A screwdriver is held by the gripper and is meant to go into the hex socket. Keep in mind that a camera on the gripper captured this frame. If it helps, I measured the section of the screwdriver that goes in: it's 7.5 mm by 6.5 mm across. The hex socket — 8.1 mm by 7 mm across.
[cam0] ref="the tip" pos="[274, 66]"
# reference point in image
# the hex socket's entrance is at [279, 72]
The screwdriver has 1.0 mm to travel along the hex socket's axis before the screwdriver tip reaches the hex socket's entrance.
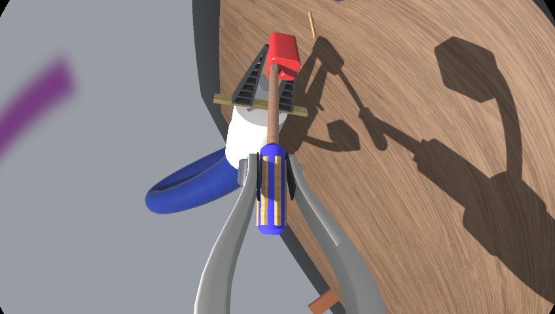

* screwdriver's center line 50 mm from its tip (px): [273, 111]
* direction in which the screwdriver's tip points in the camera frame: [0.01, -0.93, 0.37]
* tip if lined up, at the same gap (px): [279, 73]
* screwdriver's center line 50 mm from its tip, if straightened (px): [276, 112]
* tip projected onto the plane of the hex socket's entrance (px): [274, 65]
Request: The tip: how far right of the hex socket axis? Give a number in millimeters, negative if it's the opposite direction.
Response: -4.2
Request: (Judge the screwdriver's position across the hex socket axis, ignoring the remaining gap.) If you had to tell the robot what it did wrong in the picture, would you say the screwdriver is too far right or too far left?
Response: I'd say it's too far left.
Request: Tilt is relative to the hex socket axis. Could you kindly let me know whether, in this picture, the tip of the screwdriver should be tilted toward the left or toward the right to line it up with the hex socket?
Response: The tip should be tilted toward the left.
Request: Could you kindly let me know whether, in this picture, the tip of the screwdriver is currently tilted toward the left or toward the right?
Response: The tip is tilted toward the right.
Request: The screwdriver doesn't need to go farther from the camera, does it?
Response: Yes, it does.
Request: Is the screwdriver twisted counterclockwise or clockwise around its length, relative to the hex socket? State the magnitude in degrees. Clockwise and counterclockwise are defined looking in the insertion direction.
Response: Unclear from this view: somewhere between 2 deg clockwise and 38 deg counterclockwise. I'd look again from closer, or from another side.
